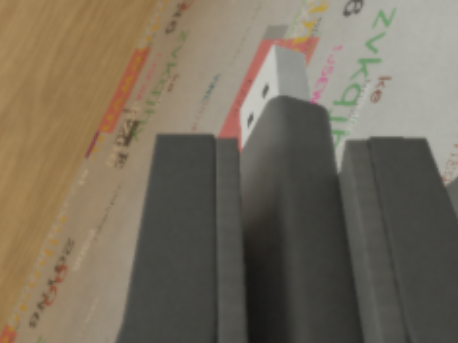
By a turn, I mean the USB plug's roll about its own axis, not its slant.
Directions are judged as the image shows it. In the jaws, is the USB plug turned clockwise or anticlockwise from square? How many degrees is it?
Clockwise, 18°

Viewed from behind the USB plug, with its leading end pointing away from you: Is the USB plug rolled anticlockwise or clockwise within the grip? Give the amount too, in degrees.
Clockwise, 18°

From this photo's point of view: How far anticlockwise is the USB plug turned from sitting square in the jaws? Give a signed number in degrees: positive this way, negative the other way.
-18
